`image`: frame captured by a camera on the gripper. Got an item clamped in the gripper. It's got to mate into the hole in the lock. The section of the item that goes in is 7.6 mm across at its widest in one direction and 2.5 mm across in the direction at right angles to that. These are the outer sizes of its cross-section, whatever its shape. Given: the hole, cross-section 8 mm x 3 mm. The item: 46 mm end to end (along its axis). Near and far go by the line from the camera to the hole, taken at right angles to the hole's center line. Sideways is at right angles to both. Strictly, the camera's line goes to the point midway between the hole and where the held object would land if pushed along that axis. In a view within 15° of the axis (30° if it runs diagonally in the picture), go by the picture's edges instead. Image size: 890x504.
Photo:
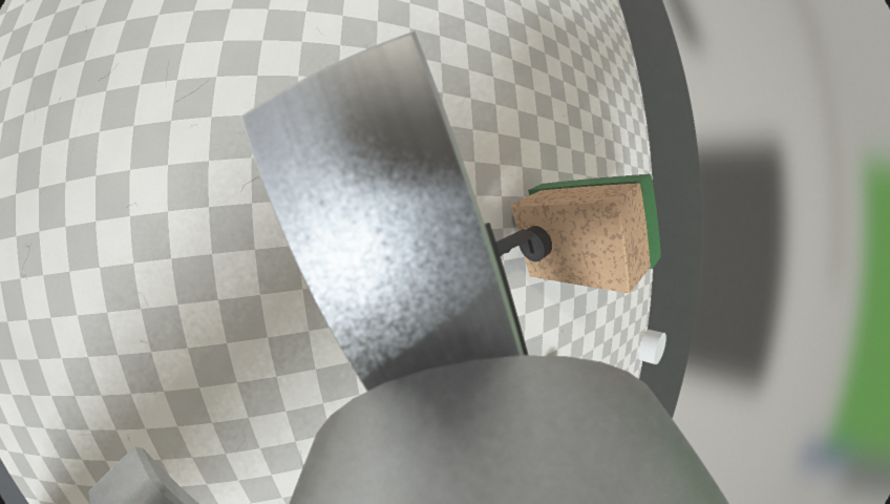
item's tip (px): [530, 233]
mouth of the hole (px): [530, 246]
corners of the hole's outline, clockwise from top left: [527, 239], [531, 239], [534, 253], [530, 253]
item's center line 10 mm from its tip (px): [515, 241]
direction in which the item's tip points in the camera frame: [0.88, -0.40, 0.25]
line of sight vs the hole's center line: 48 deg
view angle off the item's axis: 60 deg
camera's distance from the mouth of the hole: 16.9 cm
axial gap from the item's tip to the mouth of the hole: 1.6 mm
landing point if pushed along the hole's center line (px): [532, 232]
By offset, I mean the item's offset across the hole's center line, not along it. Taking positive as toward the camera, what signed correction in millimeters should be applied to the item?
-6.8 mm
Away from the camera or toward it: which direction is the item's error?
Toward the camera.
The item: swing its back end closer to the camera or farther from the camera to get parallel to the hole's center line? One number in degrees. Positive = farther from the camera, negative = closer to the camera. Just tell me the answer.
-13
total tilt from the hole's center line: 14 deg
